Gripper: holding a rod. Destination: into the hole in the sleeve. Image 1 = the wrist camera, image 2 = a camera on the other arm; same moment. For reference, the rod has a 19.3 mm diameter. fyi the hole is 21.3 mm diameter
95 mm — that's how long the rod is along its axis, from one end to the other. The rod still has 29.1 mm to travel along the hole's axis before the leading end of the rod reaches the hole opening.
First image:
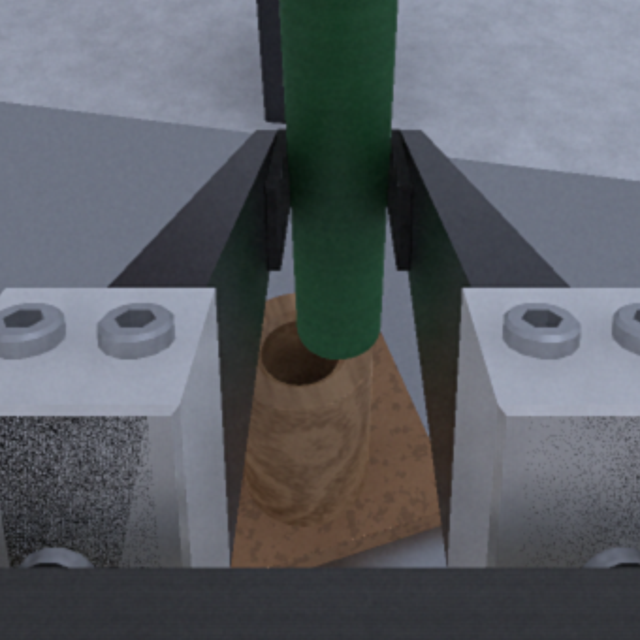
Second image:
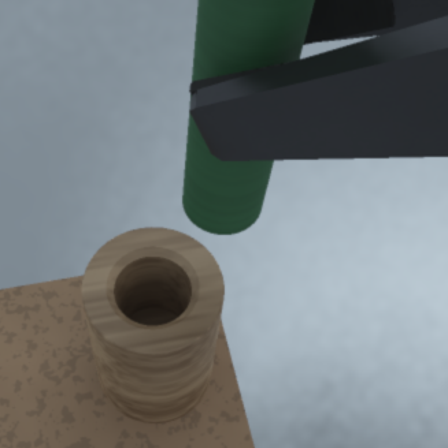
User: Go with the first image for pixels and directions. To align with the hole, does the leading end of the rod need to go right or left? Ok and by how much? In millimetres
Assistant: left, 9.6 mm
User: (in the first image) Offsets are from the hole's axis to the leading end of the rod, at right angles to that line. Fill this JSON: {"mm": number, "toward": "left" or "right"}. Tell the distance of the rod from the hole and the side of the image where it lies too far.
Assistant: {"mm": 9.6, "toward": "right"}
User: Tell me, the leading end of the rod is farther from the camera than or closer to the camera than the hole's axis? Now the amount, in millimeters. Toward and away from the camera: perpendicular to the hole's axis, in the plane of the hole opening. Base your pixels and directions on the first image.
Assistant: closer, 16.2 mm
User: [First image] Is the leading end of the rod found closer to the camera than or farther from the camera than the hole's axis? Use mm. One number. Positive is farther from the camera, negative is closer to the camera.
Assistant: -16.2
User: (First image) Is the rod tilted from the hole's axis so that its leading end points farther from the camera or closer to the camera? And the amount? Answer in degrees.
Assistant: farther, 1°
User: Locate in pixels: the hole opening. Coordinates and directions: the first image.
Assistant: [300, 347]
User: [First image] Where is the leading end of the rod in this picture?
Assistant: [338, 324]
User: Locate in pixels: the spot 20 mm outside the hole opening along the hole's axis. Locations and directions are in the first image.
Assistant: [298, 297]
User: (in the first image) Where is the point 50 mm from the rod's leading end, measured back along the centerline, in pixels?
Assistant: [338, 160]
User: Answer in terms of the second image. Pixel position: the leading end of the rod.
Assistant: [222, 201]
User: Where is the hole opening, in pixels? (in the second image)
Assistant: [152, 286]
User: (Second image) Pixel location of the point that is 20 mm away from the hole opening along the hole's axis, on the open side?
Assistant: [151, 249]
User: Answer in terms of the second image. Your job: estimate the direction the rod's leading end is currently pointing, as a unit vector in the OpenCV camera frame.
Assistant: [0.02, 0.49, 0.87]
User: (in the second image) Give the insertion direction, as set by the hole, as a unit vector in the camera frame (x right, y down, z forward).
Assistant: [0.04, 0.49, 0.87]
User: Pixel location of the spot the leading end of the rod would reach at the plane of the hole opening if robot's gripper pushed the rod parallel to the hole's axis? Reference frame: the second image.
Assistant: [214, 260]
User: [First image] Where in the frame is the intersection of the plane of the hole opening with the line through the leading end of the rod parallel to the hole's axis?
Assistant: [338, 398]
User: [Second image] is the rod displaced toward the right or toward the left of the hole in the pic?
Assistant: toward the right
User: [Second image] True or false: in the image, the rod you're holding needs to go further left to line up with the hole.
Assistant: True
